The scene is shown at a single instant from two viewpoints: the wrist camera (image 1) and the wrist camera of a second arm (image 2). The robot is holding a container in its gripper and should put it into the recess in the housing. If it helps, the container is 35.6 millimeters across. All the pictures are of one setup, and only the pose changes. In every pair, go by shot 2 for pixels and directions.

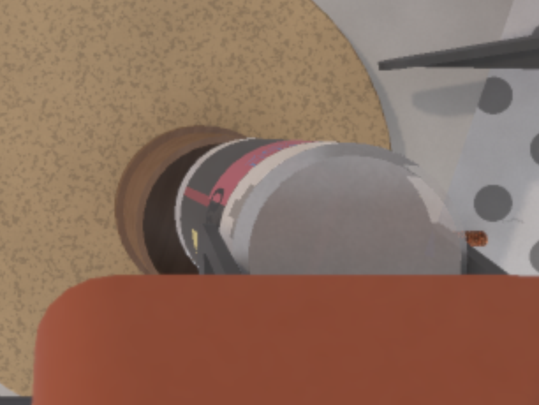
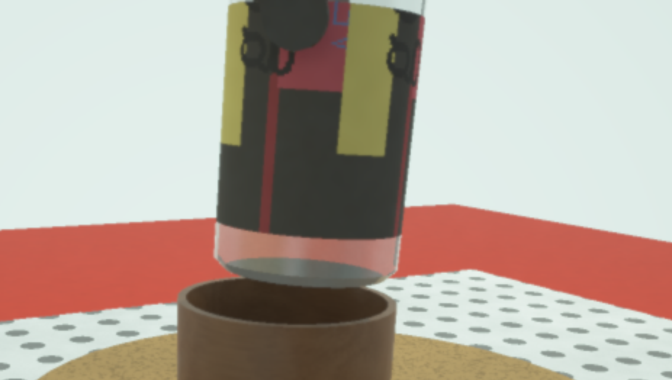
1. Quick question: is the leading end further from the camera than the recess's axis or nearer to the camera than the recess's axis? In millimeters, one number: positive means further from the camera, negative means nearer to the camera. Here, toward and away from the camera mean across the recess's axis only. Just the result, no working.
-4.5

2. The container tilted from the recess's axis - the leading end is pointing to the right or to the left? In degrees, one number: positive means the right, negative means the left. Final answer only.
-2

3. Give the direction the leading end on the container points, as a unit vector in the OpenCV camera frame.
[-0.07, 0.96, 0.26]

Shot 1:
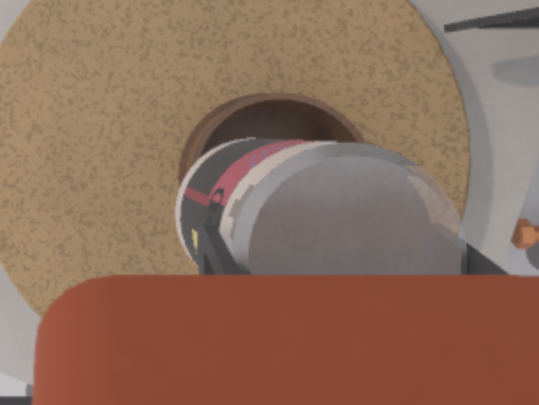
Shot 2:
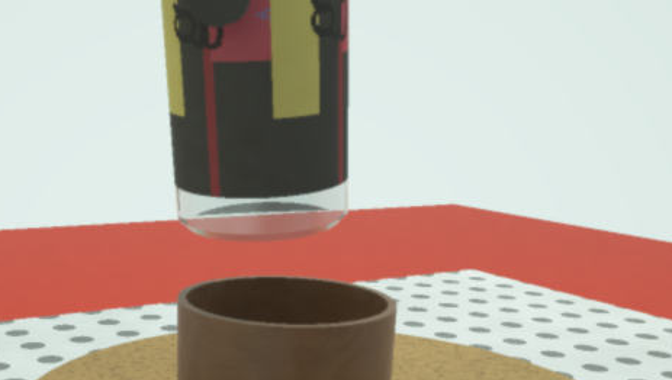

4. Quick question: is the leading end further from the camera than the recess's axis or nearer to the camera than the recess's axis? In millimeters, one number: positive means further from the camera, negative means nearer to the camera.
10.5

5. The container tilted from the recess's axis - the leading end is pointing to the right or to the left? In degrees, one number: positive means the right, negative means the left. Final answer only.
4

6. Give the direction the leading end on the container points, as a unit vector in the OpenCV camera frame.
[0.04, 0.92, 0.39]

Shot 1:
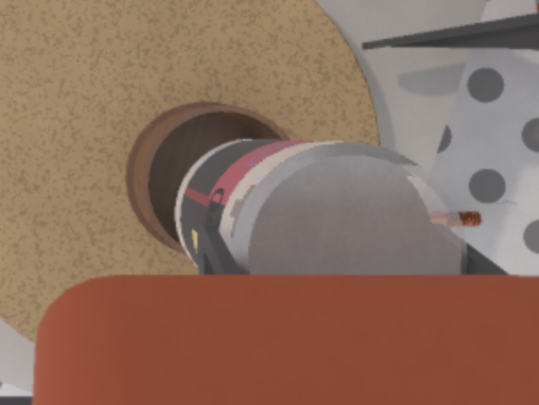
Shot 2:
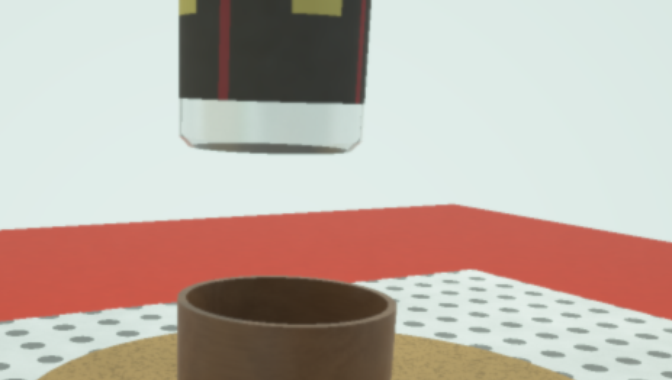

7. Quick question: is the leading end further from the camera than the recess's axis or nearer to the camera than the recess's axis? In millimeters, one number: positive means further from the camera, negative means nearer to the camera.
1.2

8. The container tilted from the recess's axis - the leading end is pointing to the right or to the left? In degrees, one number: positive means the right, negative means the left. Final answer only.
0

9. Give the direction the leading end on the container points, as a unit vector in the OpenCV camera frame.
[-0.03, 0.96, 0.29]

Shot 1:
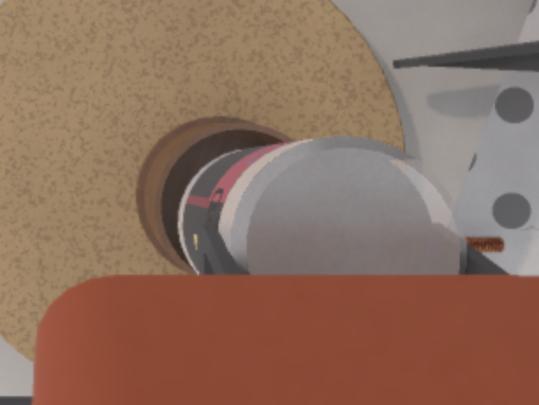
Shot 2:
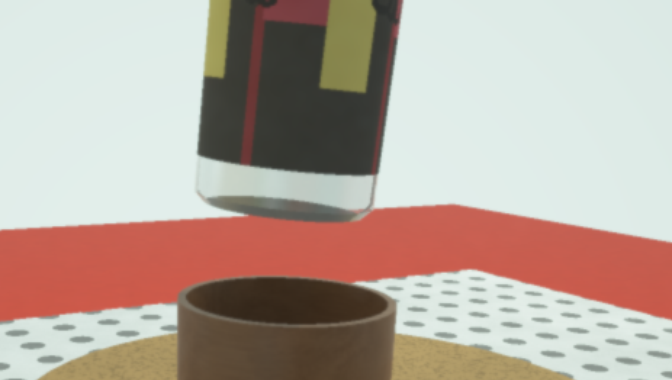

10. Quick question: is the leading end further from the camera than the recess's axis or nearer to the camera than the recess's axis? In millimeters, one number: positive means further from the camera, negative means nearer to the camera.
1.6

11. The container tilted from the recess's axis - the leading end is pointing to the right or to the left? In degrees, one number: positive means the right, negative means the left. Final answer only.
-4

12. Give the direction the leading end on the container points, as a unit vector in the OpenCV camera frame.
[-0.10, 0.95, 0.29]
